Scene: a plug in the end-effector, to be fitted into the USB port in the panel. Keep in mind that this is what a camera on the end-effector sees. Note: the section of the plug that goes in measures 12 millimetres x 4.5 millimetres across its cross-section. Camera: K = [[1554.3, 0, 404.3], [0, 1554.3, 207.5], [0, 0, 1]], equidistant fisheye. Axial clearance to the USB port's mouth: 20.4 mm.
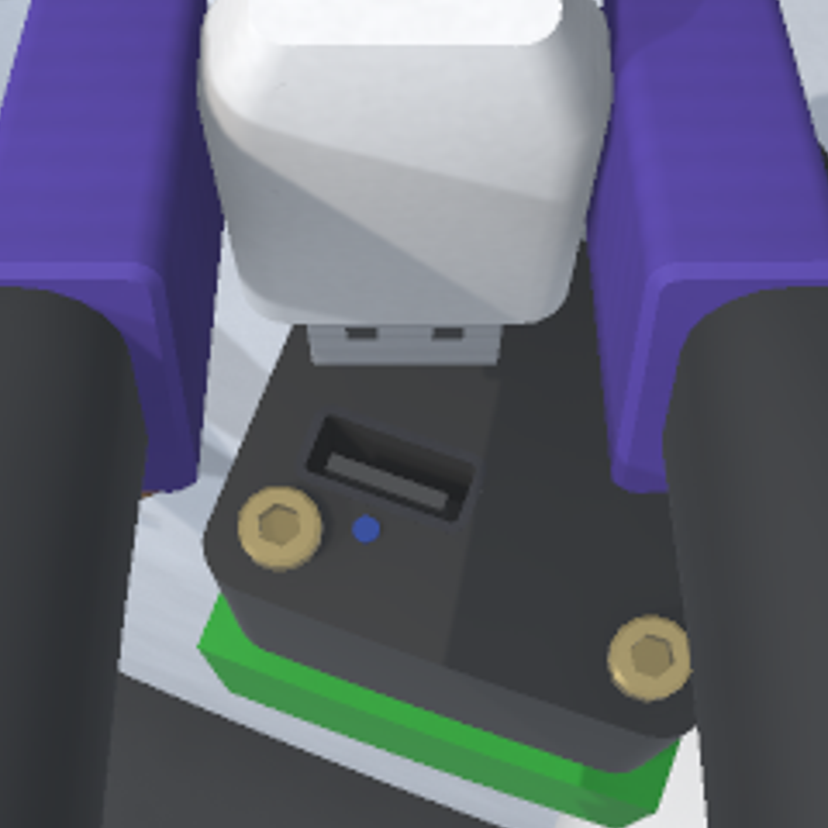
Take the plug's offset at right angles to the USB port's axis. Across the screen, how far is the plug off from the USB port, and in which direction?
1 mm to the right

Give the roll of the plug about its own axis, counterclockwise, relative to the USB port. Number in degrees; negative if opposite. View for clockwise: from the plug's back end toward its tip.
20

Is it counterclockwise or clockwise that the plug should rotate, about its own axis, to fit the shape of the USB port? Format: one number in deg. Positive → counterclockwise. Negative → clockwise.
-20

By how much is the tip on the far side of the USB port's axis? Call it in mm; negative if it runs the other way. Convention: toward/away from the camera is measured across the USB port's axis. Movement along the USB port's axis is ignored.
3
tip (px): (404, 333)
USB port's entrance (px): (390, 468)
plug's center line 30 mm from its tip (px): (404, 100)
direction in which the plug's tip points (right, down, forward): [0.00, 0.45, 0.90]
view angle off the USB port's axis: 17°
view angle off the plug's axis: 22°
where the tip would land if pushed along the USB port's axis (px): (404, 431)
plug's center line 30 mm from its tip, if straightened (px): (404, 100)
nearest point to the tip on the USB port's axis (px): (387, 376)
